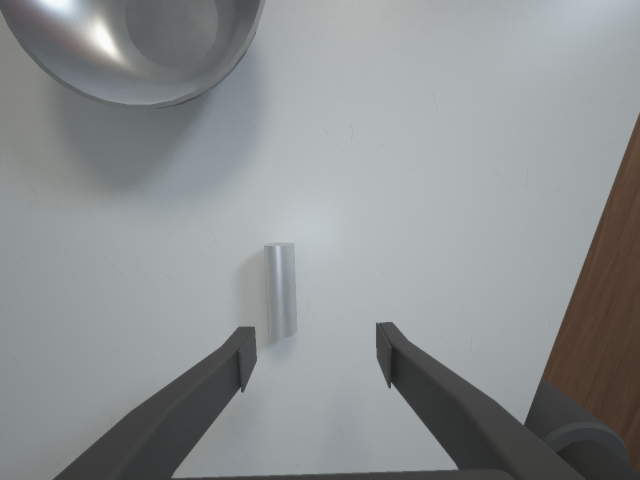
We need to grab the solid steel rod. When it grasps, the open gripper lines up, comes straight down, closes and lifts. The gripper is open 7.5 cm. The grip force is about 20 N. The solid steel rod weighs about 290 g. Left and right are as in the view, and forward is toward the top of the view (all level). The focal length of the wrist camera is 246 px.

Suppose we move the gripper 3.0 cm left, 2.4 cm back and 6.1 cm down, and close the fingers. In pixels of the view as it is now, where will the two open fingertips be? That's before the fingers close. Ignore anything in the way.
(240, 332) and (325, 330)

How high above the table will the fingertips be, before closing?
0.9 cm

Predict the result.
It's held firmly, and lifts cleanly.
